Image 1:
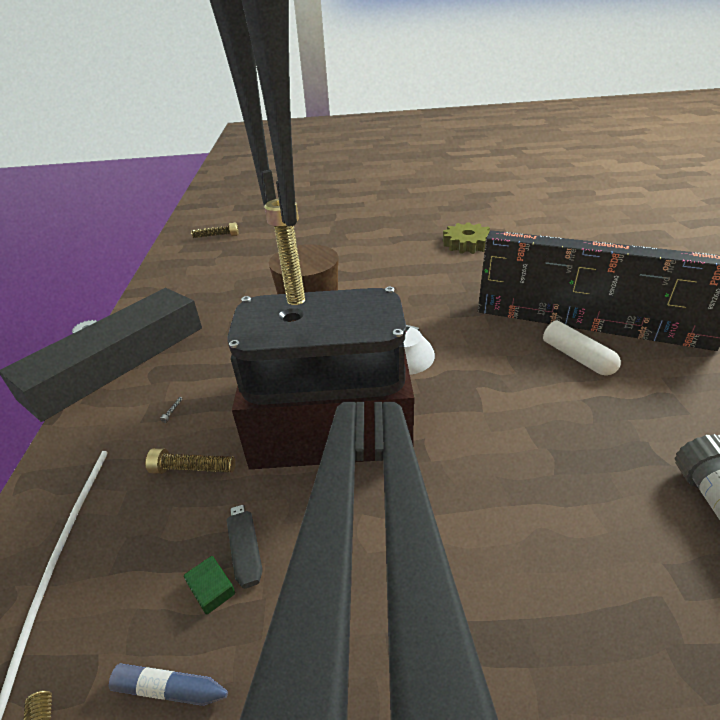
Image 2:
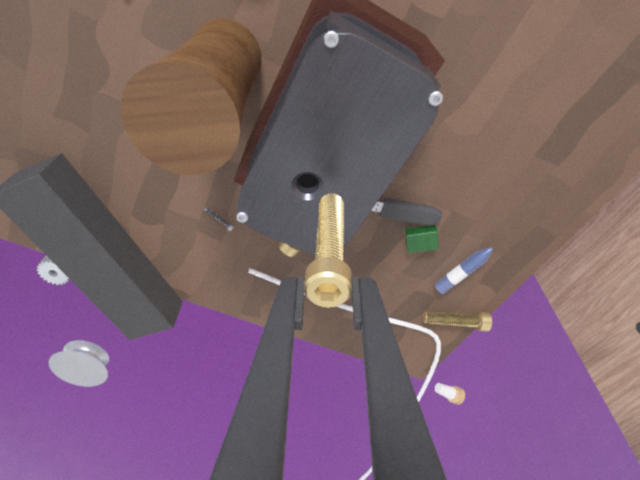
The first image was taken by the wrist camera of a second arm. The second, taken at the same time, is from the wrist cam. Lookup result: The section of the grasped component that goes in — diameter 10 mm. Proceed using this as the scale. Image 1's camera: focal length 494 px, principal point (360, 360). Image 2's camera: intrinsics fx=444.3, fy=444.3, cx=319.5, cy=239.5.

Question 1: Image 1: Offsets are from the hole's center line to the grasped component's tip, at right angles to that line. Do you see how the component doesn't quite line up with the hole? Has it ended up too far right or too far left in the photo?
It's ended up too far right.

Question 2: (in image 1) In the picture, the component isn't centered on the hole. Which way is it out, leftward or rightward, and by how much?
Rightward, 3.9 mm

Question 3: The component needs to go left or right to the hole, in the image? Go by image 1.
Left

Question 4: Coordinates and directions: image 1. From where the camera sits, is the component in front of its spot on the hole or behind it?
in front

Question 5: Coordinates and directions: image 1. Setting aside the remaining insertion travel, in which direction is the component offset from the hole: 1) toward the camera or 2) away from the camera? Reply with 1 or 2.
1

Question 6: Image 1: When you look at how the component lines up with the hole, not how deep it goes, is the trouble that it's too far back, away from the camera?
No
